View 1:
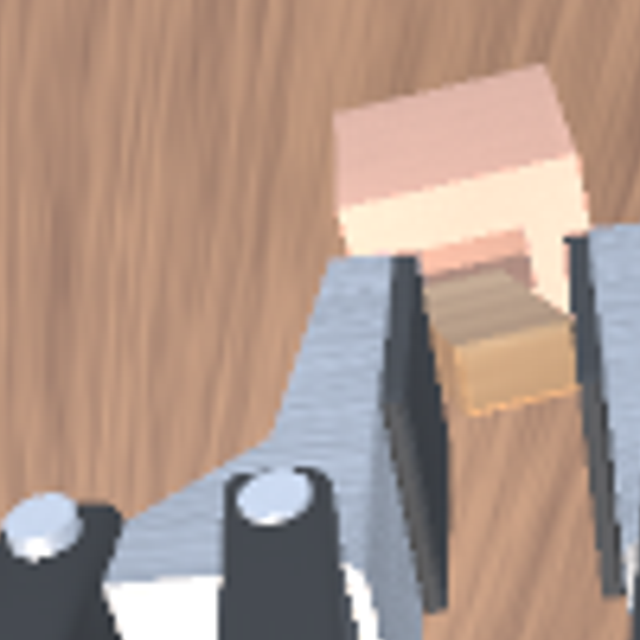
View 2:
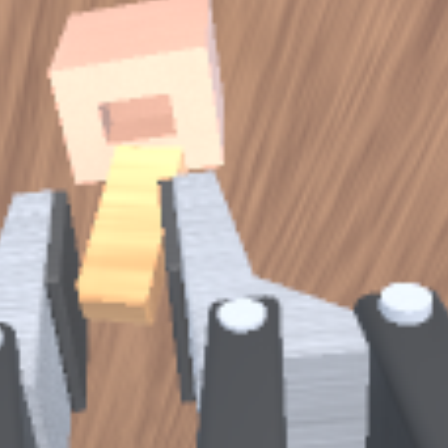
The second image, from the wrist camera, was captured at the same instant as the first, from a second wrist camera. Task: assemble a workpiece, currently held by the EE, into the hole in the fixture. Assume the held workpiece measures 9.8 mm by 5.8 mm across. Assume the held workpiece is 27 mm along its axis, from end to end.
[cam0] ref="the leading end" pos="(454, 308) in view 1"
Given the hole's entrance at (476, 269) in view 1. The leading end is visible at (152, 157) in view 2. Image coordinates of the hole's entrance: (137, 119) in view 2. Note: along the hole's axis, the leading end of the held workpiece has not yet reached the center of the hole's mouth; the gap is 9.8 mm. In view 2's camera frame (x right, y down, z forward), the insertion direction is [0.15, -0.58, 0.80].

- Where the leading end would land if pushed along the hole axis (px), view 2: (156, 127)
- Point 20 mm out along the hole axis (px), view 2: (126, 184)
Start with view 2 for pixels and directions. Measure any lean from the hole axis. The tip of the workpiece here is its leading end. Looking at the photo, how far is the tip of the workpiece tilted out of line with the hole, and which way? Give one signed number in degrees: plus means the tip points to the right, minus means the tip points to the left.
5°
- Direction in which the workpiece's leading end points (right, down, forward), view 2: [0.25, -0.81, 0.53]
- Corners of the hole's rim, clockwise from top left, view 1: (414, 251), (523, 226), (536, 287), (429, 311)
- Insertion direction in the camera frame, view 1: [-0.04, -0.54, 0.84]
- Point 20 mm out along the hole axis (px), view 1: (496, 375)
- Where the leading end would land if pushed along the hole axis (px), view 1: (446, 260)
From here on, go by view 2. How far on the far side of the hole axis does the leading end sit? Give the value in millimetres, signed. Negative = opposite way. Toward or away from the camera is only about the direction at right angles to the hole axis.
+0.9
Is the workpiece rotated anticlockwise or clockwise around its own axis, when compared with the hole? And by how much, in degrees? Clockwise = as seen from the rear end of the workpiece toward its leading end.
Clockwise, 4°
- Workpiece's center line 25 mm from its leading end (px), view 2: (117, 297)
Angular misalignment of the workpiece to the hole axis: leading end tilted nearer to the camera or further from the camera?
Nearer
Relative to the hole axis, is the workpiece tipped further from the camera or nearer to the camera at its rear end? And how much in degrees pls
Further, 20°
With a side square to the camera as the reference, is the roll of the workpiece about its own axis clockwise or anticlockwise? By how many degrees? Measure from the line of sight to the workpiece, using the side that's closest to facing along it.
Anticlockwise, 18°
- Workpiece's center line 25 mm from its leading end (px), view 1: (514, 363)
